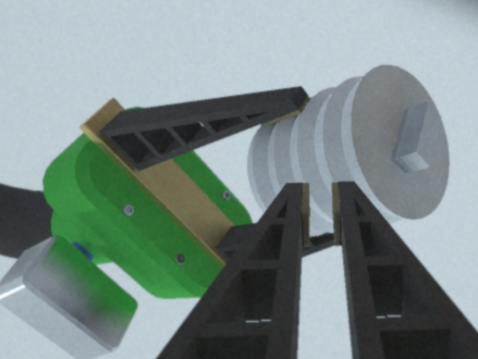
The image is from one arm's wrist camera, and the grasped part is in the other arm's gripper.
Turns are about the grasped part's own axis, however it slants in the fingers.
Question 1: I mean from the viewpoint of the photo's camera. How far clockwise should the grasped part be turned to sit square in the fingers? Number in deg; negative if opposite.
+11
